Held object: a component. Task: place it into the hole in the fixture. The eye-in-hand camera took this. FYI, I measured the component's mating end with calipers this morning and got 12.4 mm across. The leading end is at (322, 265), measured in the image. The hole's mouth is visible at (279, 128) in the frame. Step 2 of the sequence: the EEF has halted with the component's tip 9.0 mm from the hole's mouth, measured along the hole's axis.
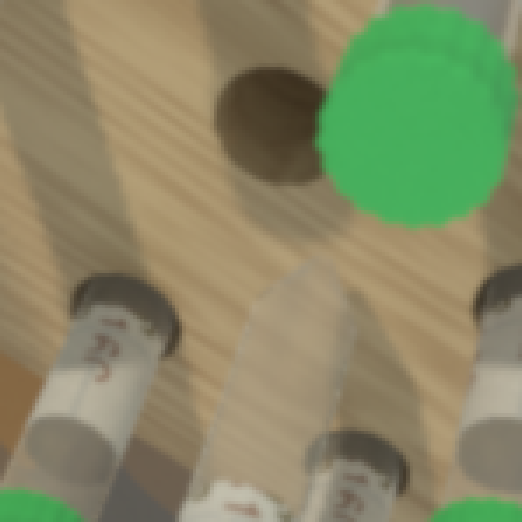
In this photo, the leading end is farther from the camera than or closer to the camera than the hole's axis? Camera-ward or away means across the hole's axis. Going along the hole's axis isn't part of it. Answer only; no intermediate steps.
farther
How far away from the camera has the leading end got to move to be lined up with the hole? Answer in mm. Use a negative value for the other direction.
-9.2
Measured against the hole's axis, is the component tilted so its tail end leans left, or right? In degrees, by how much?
right, 0.1°
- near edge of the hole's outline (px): (297, 71)
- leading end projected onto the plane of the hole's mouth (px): (336, 219)
